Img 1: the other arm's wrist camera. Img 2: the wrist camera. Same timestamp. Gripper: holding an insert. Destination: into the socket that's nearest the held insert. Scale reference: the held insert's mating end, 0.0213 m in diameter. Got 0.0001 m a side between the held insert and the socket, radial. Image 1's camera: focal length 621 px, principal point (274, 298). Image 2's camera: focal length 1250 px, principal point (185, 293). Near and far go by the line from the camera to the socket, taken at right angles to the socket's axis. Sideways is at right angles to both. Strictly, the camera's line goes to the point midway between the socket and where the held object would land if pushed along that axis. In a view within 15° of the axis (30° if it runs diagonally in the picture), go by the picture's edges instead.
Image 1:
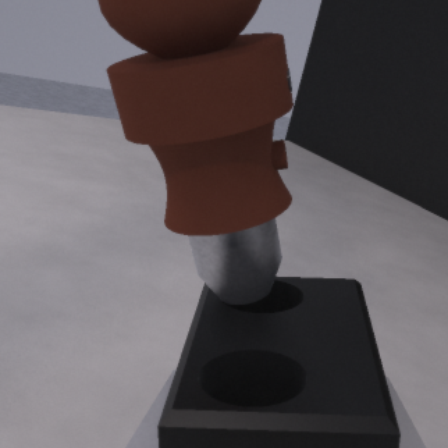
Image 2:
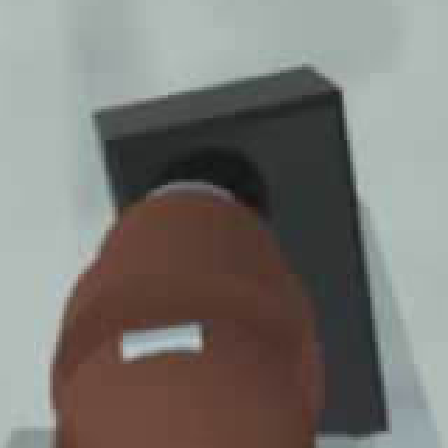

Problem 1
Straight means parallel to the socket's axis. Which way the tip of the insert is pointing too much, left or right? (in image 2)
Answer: It points too much to the right.

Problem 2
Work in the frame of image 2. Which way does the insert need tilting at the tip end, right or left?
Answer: Left

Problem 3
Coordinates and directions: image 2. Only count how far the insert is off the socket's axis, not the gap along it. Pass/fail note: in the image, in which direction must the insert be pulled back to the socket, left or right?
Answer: Right

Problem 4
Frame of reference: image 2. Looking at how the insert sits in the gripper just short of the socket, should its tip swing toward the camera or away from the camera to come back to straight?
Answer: Its tip should swing 2° away from the camera.

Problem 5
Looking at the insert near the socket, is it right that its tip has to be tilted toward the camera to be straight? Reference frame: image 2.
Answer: No
